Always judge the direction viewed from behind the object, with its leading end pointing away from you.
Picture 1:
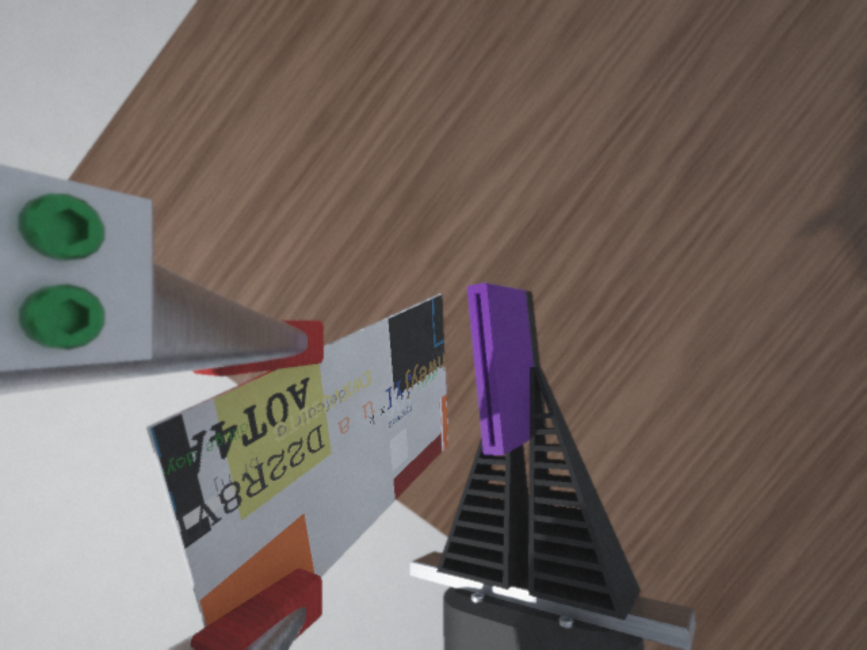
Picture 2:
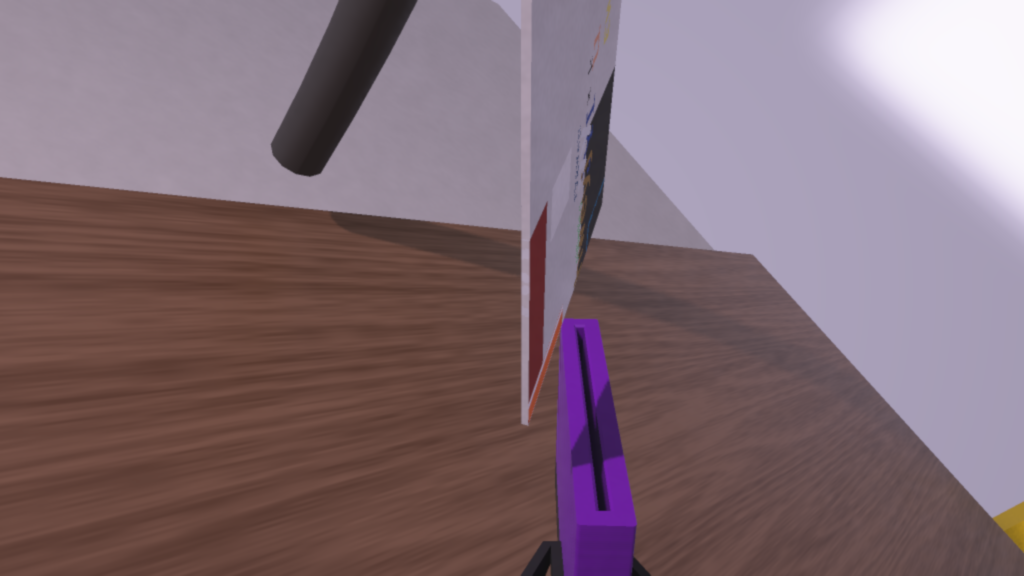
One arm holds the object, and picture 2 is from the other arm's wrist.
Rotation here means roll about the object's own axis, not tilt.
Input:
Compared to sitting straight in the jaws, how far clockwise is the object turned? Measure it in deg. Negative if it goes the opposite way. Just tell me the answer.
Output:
6.5
